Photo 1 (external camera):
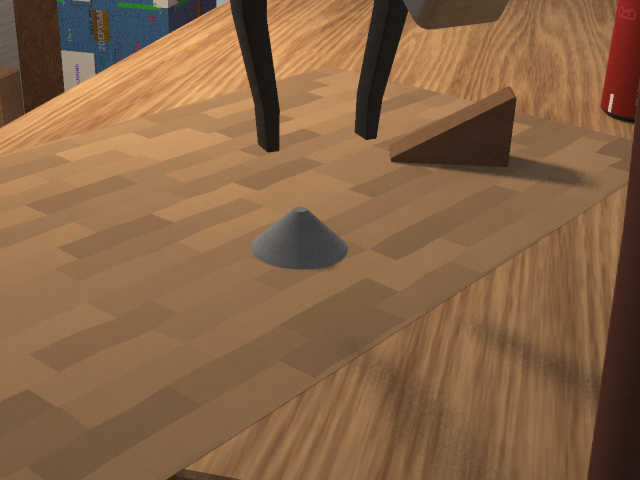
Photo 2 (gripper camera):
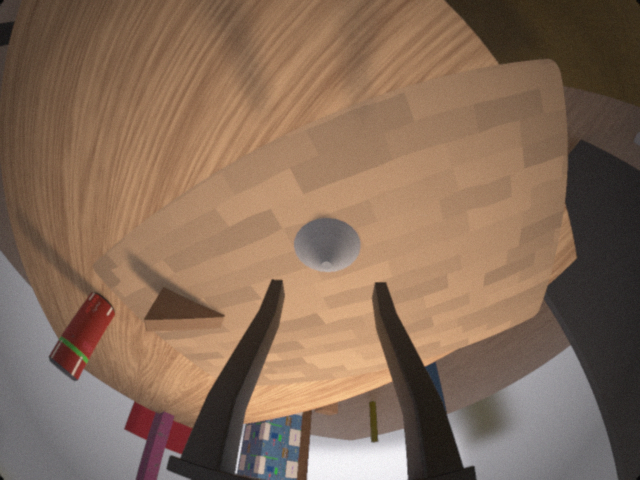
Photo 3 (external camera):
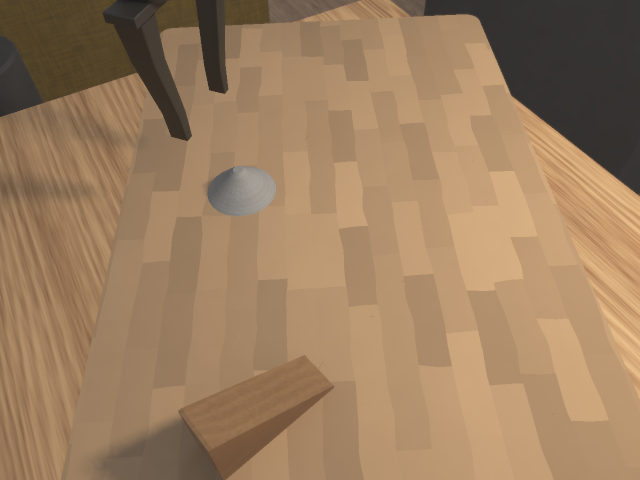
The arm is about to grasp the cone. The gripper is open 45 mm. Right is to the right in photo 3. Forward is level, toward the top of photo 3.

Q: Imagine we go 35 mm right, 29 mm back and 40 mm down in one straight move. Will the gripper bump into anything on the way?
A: No.
